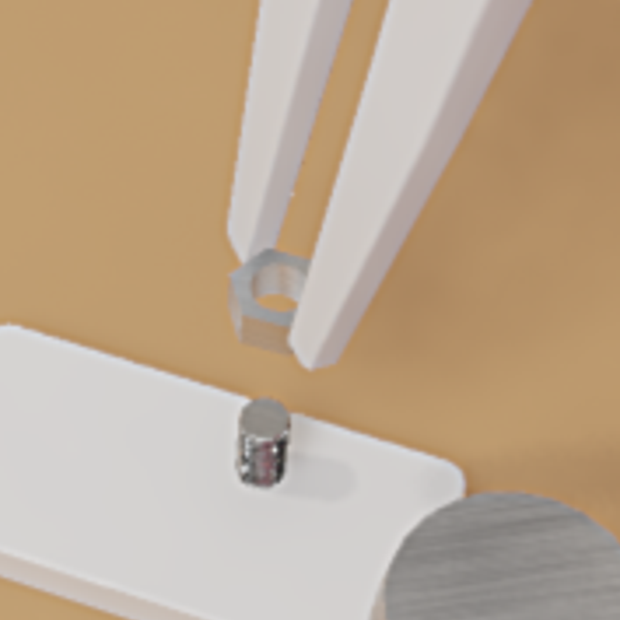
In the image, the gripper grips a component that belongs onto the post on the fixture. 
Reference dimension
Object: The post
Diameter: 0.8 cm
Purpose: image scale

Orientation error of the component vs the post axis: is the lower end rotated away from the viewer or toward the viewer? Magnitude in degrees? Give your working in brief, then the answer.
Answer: If it were straight, the component would be seen about 35° from end-on
It's seen about 38° from end-on
Its tail end leans 38 - 35 = 3° away from the viewer, so its lower end points toward the viewer
Final answer: toward, 3°
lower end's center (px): (276, 317)
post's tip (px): (264, 418)
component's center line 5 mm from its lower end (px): (278, 295)
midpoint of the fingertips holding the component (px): (278, 301)
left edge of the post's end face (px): (239, 415)
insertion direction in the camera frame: [-0.02, 0.64, 0.77]
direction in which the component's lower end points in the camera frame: [-0.04, 0.67, 0.74]
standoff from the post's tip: 24.7 mm
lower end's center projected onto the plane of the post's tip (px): (267, 411)
